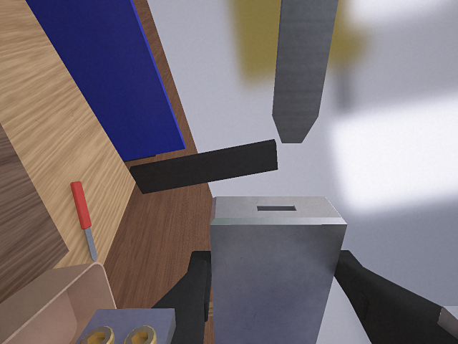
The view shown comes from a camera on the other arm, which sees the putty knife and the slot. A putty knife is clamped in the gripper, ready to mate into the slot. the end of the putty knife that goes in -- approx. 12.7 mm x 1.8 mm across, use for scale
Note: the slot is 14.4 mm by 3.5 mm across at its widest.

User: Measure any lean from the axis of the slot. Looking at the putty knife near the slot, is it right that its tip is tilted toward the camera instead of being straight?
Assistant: No
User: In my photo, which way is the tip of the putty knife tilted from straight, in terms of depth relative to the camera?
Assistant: Away from the camera
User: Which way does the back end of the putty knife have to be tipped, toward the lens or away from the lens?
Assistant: Away from the lens
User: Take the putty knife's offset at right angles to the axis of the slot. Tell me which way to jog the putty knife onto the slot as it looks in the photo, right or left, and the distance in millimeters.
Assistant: Left, 3 millimeters
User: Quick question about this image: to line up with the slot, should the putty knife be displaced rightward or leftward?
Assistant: It should be displaced leftward.
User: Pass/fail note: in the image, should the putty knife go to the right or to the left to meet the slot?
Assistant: To the left
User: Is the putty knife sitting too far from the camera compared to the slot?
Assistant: No
